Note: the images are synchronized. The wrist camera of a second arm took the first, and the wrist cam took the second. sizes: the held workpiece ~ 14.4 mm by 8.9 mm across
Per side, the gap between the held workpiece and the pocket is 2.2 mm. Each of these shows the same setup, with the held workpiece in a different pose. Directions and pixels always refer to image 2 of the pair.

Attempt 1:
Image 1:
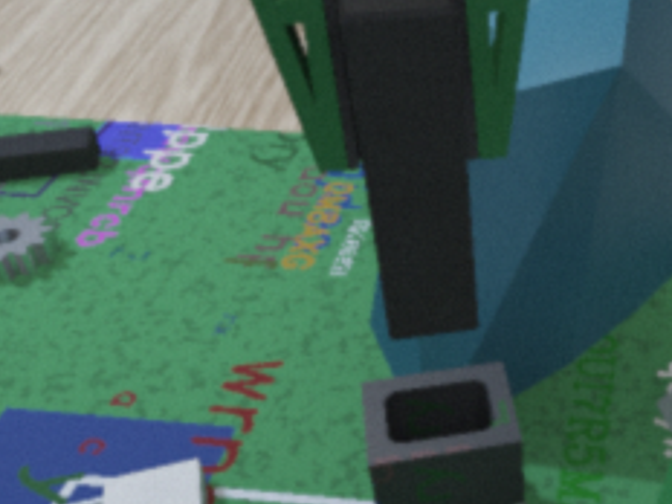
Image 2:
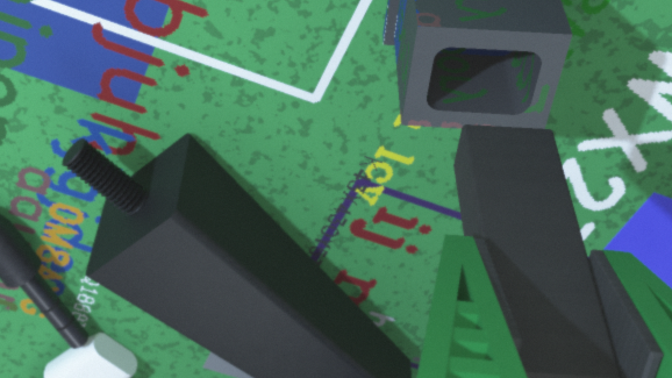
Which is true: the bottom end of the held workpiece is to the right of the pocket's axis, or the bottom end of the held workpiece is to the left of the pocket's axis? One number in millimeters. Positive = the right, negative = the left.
1.0
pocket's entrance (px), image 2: [482, 81]

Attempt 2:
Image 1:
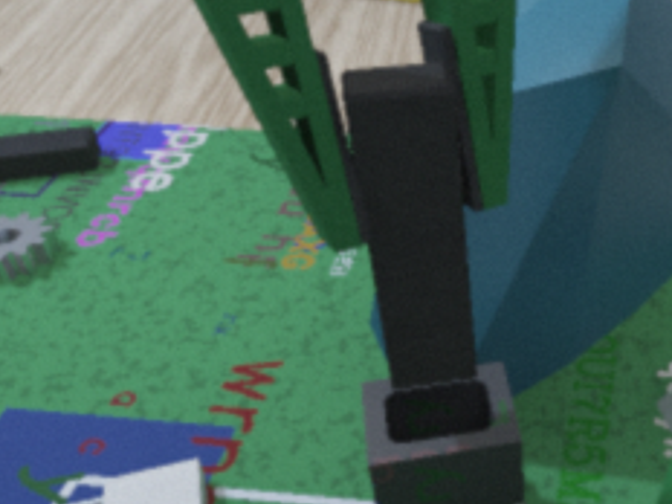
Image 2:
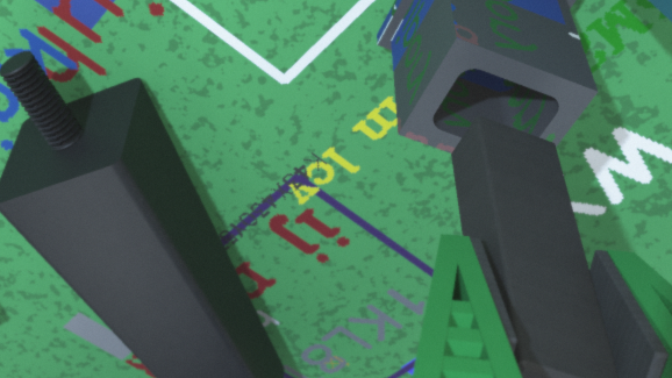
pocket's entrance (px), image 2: [495, 113]
